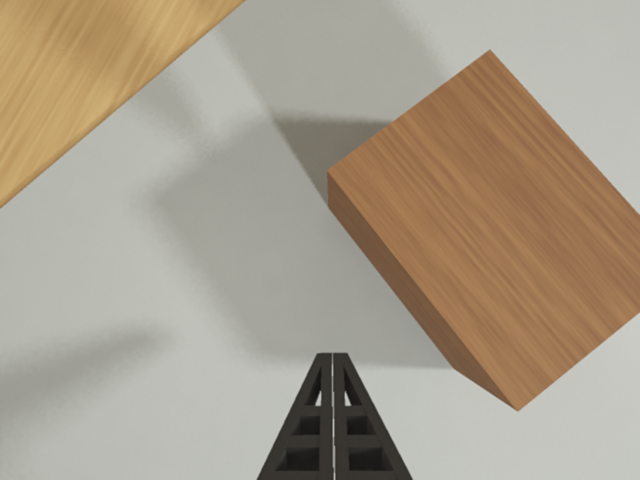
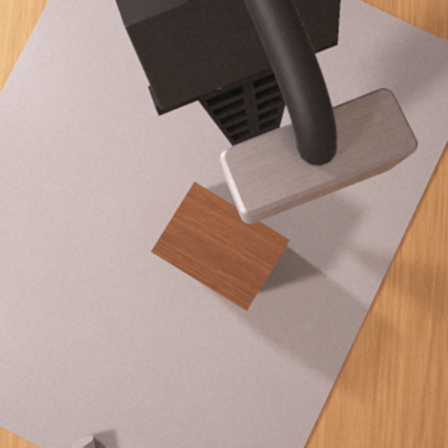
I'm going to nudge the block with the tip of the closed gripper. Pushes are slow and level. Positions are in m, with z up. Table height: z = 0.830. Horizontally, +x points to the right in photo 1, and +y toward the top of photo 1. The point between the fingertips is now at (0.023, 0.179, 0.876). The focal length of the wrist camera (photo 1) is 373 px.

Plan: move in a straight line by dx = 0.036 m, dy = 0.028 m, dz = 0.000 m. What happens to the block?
It slides along with almost no turn.
